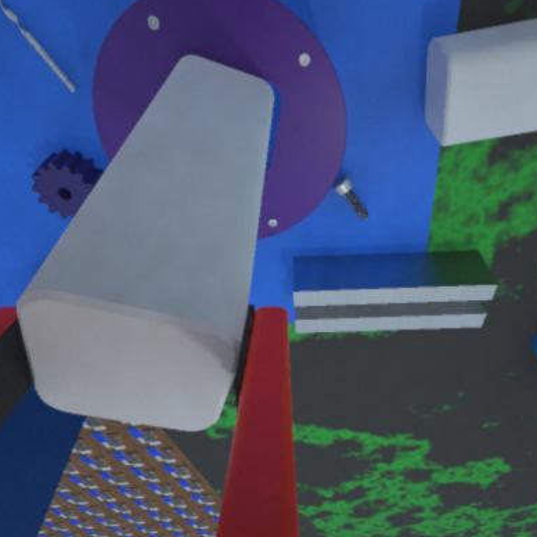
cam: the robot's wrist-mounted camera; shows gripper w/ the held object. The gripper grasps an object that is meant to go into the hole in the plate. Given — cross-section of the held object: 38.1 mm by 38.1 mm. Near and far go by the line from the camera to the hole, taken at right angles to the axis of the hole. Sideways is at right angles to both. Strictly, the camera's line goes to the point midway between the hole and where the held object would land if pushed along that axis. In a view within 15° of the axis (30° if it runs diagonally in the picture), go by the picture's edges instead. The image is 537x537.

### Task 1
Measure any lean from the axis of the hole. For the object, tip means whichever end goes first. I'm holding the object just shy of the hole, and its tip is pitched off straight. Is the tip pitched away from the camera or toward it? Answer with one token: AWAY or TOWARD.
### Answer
TOWARD

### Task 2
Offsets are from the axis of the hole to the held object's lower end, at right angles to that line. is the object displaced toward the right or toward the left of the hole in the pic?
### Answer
toward the left

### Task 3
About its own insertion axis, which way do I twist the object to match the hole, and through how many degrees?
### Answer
Counterclockwise, through 6 degrees.

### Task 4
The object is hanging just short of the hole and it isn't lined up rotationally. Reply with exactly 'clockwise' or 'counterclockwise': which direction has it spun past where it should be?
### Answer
clockwise

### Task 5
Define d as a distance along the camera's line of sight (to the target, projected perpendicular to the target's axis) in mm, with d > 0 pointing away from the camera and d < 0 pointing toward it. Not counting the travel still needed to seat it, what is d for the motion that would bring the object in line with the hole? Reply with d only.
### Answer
2.2

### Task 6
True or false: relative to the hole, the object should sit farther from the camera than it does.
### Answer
True

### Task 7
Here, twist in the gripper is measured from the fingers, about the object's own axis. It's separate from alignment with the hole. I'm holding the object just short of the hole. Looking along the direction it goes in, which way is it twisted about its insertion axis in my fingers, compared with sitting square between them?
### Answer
Clockwise
